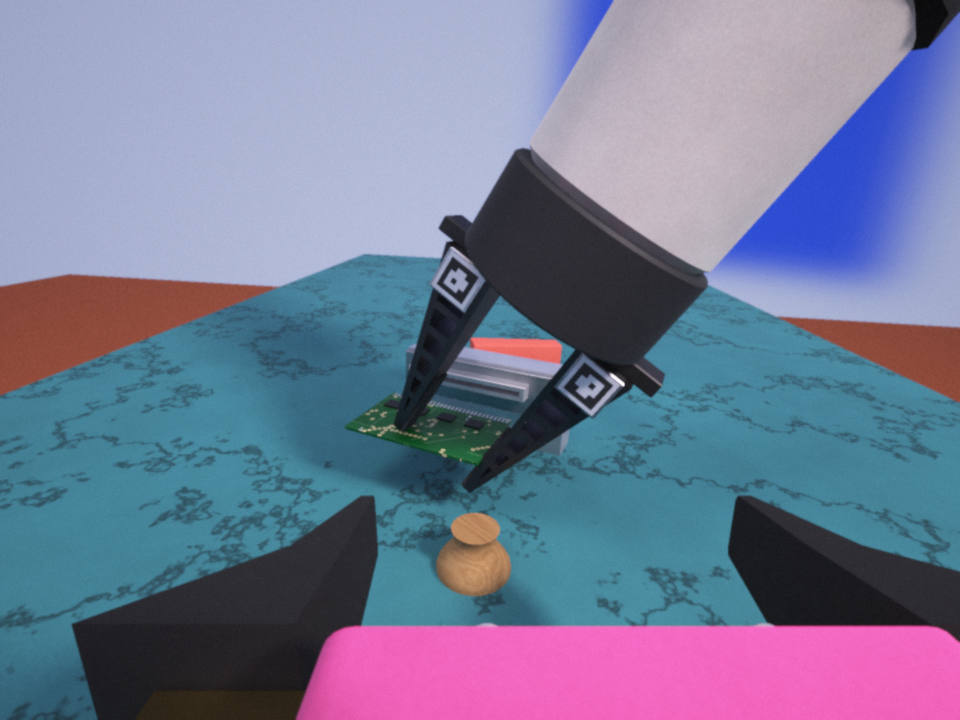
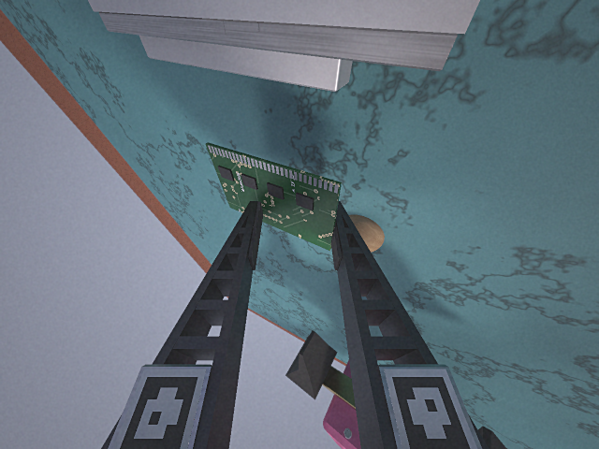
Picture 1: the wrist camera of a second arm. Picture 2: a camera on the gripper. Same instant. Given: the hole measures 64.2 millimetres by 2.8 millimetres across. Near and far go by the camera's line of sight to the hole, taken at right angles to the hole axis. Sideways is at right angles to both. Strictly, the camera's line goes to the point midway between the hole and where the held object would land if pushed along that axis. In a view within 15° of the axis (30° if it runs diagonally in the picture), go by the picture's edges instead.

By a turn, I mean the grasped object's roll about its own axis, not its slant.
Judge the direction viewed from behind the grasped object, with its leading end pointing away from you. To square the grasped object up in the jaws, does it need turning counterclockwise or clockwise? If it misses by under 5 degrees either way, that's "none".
clockwise

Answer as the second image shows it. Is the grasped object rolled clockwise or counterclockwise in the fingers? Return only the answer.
clockwise
